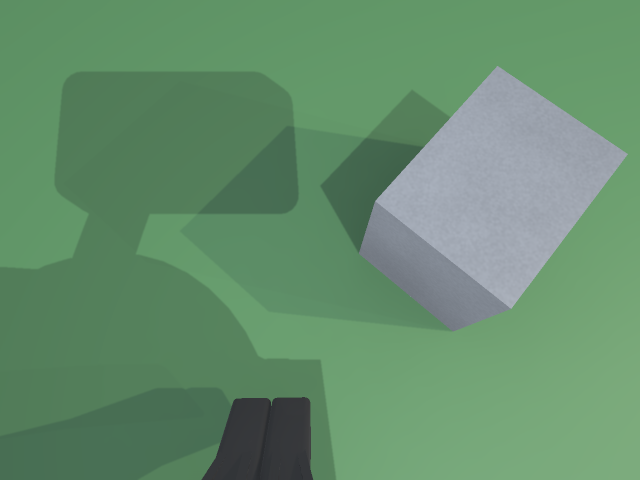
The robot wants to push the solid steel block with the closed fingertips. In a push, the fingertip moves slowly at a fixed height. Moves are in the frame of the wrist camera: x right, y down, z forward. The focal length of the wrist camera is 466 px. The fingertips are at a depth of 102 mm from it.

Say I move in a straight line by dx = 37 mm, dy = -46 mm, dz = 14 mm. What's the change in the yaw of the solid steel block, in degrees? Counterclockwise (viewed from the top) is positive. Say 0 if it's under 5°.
-16

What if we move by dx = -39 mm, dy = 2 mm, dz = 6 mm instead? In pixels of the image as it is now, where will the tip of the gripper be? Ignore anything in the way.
[106, 421]
